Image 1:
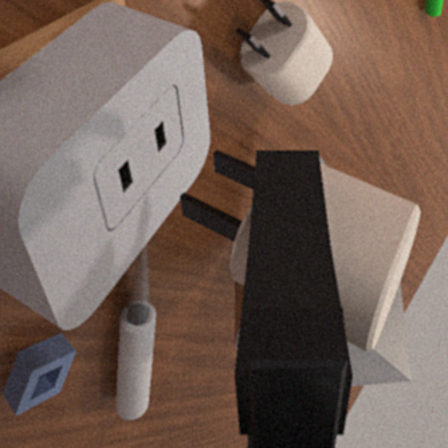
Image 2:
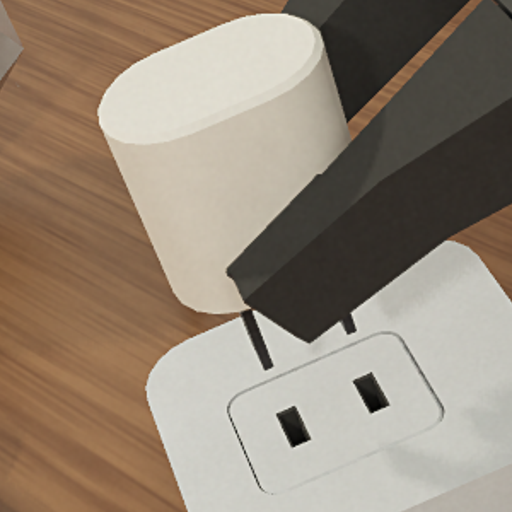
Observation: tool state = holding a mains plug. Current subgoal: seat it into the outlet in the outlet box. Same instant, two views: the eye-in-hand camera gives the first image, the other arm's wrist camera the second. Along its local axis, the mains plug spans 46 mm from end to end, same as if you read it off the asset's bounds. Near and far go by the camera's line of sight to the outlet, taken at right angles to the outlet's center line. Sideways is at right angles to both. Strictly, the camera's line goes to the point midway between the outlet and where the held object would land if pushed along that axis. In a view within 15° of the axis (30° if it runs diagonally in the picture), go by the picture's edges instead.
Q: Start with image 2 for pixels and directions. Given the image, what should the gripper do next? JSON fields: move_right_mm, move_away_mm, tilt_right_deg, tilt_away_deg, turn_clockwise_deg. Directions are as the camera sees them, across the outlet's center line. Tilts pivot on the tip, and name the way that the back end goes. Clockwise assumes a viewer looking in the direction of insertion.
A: {"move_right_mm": 0.3, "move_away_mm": 0.0, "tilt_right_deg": 0, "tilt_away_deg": 0, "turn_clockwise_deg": 0}
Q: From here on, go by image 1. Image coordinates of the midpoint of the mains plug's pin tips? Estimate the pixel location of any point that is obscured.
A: x=198, y=181
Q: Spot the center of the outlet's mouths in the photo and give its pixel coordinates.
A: x=143, y=155
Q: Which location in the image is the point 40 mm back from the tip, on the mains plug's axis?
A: x=369, y=262
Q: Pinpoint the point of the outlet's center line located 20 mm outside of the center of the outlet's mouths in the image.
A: x=217, y=190
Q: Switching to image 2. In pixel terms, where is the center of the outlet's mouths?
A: x=332, y=409
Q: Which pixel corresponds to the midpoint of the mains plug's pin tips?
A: x=304, y=339
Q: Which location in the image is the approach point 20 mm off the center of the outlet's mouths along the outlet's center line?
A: x=297, y=314
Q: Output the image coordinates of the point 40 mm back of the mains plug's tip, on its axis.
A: x=221, y=111
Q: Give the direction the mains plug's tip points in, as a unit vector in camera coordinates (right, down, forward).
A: [0.28, 0.67, 0.69]
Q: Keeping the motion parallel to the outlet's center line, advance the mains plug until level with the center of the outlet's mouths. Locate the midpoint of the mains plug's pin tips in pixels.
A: x=330, y=410
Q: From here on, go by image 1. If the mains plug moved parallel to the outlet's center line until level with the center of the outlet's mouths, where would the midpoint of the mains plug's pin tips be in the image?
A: x=144, y=155
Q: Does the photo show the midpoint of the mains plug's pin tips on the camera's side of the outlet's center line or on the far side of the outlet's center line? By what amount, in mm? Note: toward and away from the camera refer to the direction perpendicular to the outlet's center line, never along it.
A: far side, 0.1 mm
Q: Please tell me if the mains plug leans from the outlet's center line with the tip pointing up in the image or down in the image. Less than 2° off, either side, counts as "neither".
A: neither
